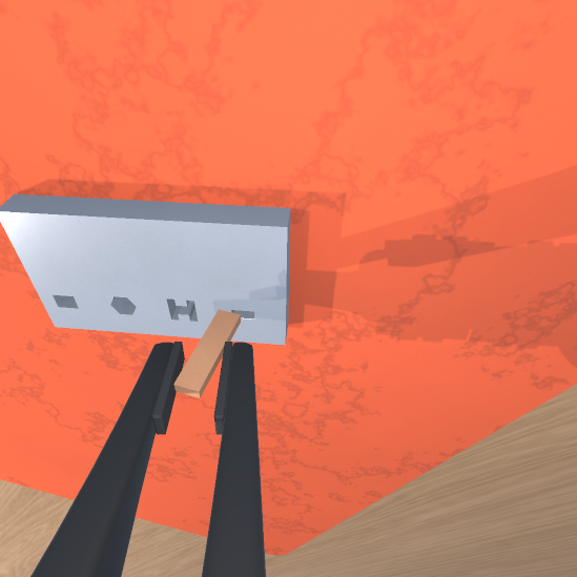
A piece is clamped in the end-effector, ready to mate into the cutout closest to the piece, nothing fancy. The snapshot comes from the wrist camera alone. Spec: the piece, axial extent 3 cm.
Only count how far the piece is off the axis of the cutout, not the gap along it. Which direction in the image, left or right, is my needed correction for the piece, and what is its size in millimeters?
Right, 4.0 mm
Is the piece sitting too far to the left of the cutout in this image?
Yes
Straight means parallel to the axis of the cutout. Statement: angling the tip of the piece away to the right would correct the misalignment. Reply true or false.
false
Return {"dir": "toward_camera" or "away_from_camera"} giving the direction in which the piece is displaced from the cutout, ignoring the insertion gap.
{"dir": "toward_camera"}
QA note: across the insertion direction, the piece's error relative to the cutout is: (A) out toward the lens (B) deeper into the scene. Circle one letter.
A
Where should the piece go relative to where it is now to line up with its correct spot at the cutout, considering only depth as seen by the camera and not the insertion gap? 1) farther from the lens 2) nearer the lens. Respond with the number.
1
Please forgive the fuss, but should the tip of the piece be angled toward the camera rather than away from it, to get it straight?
No
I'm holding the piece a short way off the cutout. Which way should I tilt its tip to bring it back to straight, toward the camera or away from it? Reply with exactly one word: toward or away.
away
